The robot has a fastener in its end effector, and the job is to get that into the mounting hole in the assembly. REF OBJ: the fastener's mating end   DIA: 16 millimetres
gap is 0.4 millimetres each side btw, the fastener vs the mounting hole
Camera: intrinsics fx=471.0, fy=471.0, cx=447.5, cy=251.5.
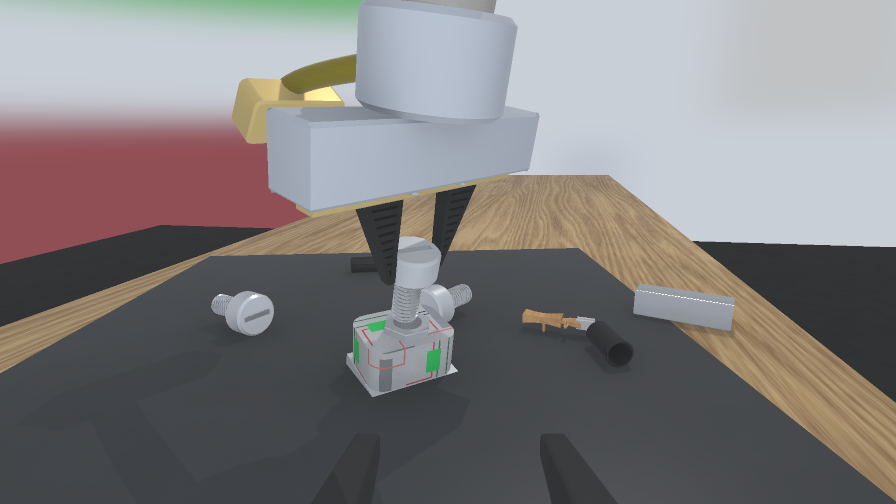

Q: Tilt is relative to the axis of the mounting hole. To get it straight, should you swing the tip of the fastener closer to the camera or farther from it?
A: closer

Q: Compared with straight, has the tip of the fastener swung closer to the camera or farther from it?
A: farther

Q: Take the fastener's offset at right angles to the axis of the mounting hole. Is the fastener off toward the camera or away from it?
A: away

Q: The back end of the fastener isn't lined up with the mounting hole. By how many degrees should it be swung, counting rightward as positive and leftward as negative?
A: -5°

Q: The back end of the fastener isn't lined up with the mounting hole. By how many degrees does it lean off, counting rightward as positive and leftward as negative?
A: +5°

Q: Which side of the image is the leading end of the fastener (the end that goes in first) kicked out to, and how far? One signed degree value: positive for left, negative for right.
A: 5°

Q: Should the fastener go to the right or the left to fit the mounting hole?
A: It should go to the right.

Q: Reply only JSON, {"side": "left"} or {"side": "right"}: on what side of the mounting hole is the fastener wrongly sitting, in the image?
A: {"side": "left"}

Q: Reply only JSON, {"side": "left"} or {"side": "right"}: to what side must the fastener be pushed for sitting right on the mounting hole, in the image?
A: {"side": "right"}
